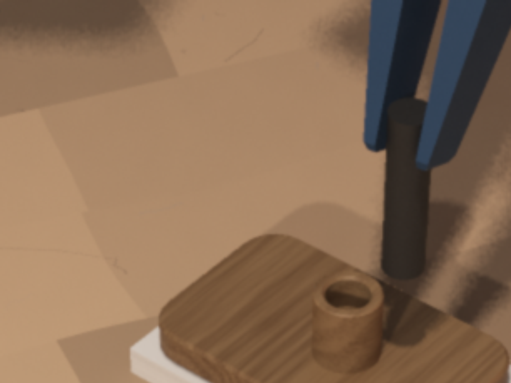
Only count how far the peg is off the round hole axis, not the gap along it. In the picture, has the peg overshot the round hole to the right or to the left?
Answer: It has overshot to the right.
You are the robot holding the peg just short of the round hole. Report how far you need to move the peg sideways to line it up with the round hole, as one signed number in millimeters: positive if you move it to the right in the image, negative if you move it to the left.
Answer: -11.4 mm
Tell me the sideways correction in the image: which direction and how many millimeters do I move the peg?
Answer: Left, 11.4 mm
